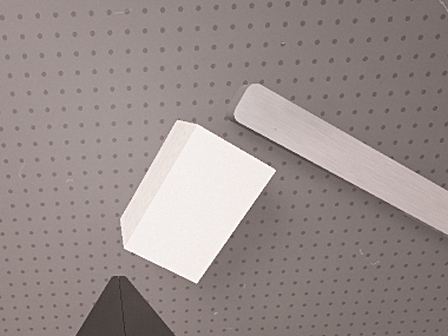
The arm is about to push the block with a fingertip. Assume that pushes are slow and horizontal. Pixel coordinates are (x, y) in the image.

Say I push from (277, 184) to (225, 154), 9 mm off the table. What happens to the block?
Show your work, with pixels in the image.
In the image, it goes mostly left.
The center of mass is at (186, 198). Projected to the push's height, it's at (181, 192).
The push's line passes above the center of mass.
Pushing left, above the center of mass, turns it counterclockwise.
Answer: It slides, and turns counterclockwise by about 25° (seen from above).
